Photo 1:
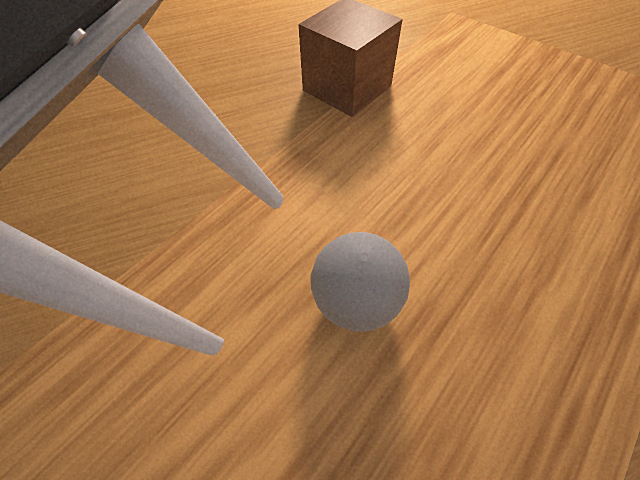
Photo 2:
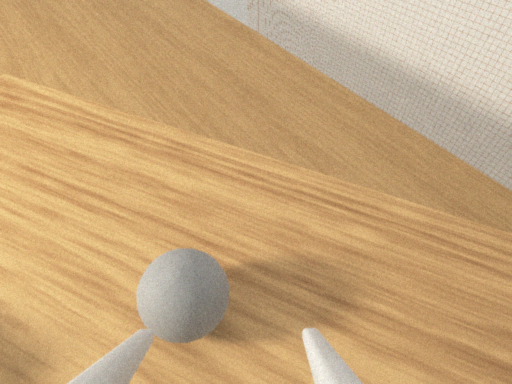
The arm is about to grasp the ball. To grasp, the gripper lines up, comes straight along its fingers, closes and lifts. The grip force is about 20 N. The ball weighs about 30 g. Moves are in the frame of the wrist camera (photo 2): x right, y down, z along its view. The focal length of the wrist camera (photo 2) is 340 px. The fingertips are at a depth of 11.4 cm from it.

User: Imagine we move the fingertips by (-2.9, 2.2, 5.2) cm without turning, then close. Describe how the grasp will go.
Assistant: A finger catches its edge, and pushes it aside.

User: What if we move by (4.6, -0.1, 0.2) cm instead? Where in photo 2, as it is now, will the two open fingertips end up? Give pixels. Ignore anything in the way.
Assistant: (291, 331) and (438, 330)
